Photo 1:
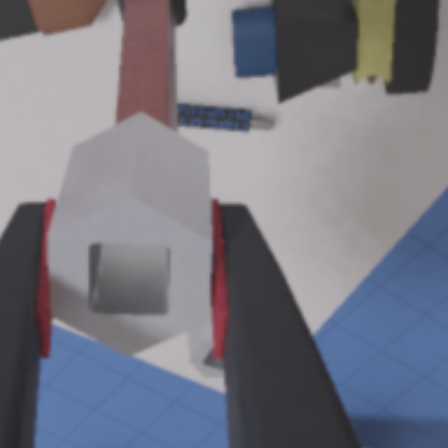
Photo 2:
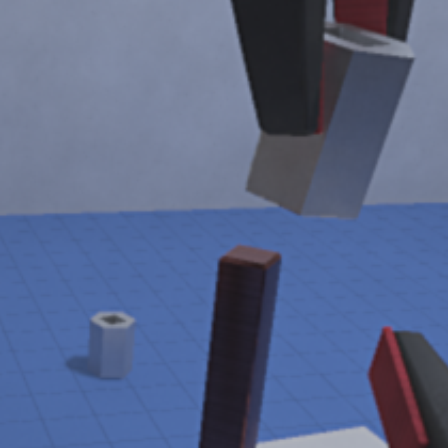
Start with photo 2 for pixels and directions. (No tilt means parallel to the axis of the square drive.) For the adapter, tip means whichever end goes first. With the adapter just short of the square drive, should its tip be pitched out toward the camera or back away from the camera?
Out toward the camera
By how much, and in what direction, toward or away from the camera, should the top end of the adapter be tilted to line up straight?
3° away from the camera
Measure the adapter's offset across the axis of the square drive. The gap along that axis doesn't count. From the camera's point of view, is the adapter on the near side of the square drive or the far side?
The near side.
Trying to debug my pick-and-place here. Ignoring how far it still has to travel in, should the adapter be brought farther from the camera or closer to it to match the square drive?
Farther
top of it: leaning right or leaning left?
right
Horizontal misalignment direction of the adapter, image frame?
right
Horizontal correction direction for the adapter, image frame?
left
